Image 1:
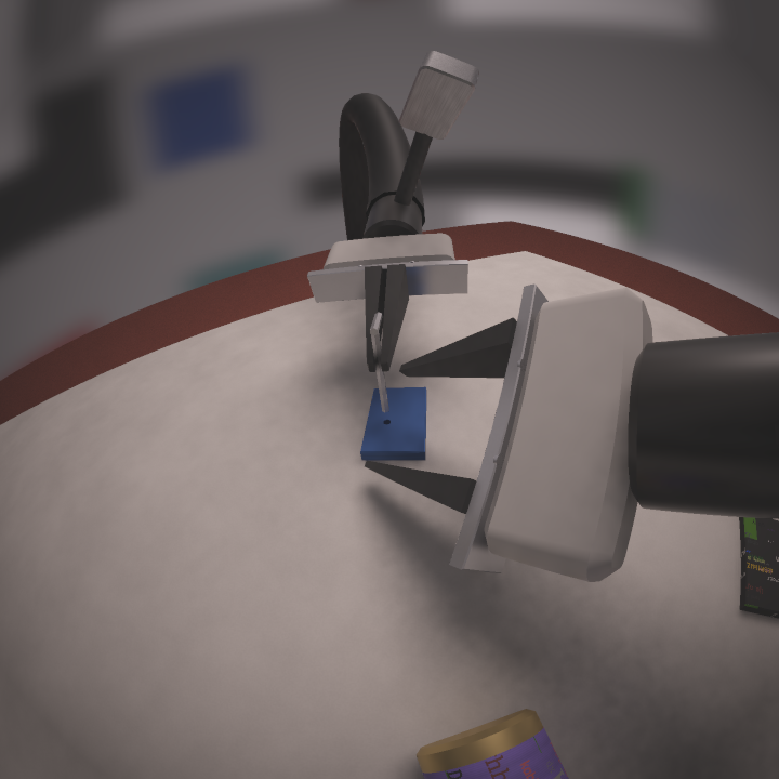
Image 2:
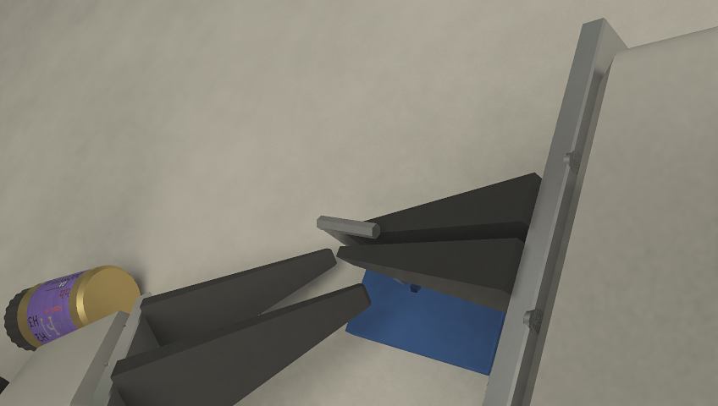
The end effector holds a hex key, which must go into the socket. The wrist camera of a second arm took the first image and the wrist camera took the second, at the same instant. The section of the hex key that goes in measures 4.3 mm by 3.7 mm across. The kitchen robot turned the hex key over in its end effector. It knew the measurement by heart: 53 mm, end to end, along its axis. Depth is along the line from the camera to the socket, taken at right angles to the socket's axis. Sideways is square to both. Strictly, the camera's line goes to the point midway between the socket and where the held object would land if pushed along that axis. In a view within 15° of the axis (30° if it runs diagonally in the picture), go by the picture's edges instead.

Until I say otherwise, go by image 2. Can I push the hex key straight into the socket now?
Yes. It's lined up and straight, so push it straight in.
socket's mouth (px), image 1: x=387, y=422
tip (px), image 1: x=385, y=410
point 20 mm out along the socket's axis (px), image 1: x=383, y=394
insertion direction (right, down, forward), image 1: [0.09, 0.81, 0.58]
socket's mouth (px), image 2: x=415, y=286
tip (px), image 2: x=405, y=279
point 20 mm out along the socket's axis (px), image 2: x=389, y=268
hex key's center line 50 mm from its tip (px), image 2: x=327, y=224
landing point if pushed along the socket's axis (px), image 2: x=415, y=287
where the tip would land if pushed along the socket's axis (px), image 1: x=387, y=421
